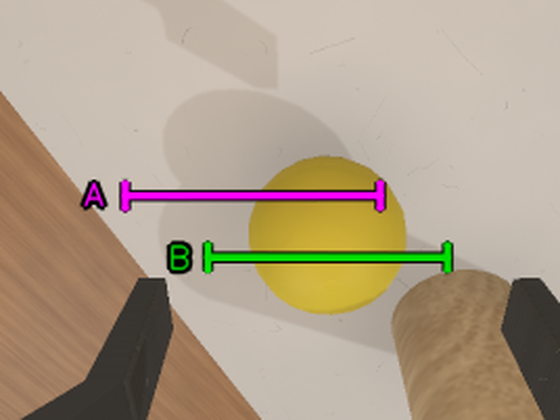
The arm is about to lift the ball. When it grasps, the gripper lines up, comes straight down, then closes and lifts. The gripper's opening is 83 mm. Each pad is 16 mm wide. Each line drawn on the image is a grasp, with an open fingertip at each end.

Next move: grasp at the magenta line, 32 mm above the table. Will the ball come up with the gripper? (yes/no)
no
